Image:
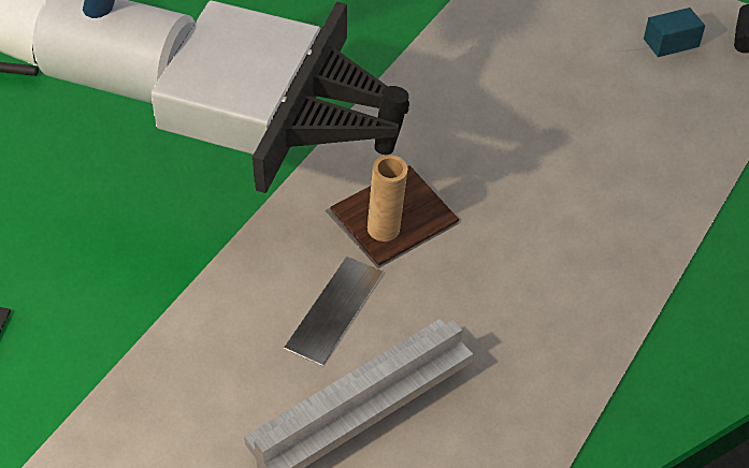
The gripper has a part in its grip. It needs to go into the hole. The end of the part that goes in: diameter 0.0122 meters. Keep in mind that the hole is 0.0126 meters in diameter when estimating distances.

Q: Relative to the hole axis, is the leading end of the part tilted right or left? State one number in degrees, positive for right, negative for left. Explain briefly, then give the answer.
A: Leading end at (384, 148)
30 mm back along its center line: (394, 100)
If it were straight, that would be at (388, 107)
The difference has a component of 5.1 px right
At about 2.12 px/mm, that's 5.1 / 2.12 = 2.4 mm
Its tail end leans asin(2.4 / 30) = 5° that way, so its leading end points left
So: -5
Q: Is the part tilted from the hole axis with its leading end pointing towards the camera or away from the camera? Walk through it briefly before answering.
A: If it were straight, the part would be seen about 40° from end-on
It's seen about 51° from end-on
Its tail end leans 51 - 40 = 11° away from the camera, so its leading end points towards the camera
So: towards
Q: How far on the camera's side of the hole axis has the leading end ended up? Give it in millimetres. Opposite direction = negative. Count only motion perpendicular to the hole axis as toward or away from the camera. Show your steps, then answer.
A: Leading end at (384, 148), hole at (390, 168)
Gap along the axis ≈ 13.5 mm
Pushed straight in, it lands at (382, 165)
Its miss has a component of 1.4 px away from the camera
Scale that way ≈ 1.55 px/mm
Offset = 1.4 / 1.55 = 0.9 mm
So: -0.9
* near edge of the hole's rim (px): (389, 178)
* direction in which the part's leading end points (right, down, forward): [-0.15, 0.73, 0.67]
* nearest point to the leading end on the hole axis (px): (392, 150)
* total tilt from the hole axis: 11°
